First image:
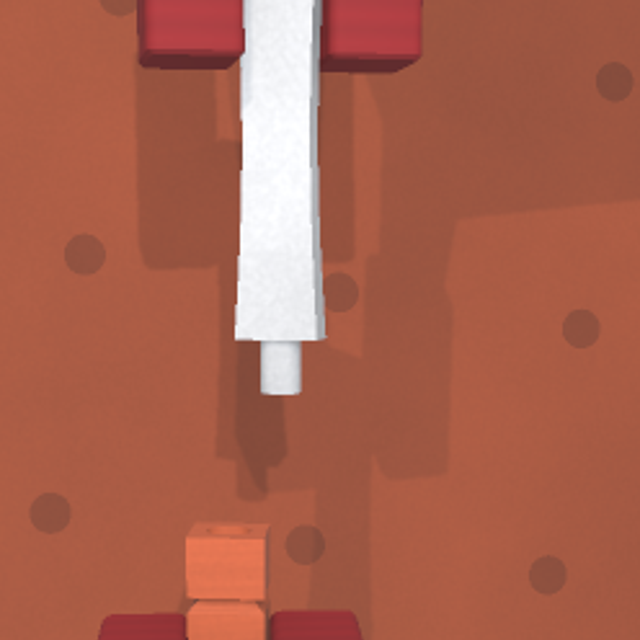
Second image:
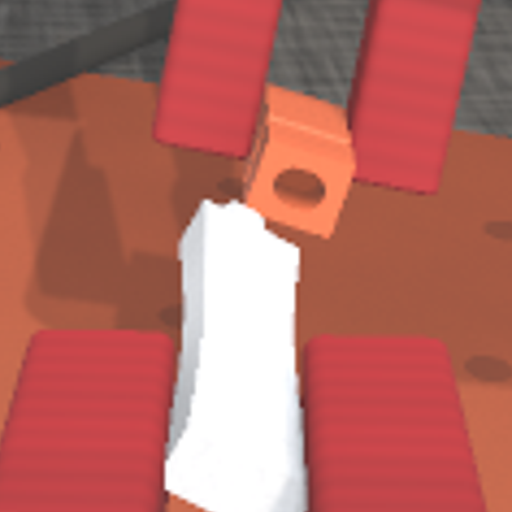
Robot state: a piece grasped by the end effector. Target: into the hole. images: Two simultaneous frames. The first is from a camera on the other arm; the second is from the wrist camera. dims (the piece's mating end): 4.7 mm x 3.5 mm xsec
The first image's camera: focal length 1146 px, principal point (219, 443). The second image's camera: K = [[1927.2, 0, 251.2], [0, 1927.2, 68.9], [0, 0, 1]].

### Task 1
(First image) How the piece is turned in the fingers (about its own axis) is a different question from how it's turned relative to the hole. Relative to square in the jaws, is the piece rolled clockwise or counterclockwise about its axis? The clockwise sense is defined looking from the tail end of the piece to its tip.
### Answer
Clockwise
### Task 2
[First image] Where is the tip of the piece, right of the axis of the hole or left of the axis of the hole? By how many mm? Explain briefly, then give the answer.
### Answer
Tip at (280, 392), hole at (228, 530)
Gap along the axis ≈ 16.8 mm
Pushed straight in, it lands at (280, 532)
Its miss has a component of 52.1 px right
Scale that way ≈ 8.31 px/mm
Offset = 52.1 / 8.31 = 6.3 mm
Answer: Right, 6.3 mm
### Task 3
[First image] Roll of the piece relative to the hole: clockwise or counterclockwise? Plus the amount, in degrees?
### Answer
Clockwise, 11 degrees
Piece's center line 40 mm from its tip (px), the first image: (279, 37)
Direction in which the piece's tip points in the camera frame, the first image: [0.01, 0.99, 0.16]
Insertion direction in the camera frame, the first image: [0.01, 0.99, 0.16]
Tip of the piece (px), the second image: (240, 222)
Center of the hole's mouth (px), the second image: (299, 189)
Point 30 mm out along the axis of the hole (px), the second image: (307, 297)
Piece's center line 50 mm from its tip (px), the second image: (235, 465)
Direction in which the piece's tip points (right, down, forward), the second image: [0.00, -0.25, 0.97]
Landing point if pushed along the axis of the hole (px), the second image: (241, 168)
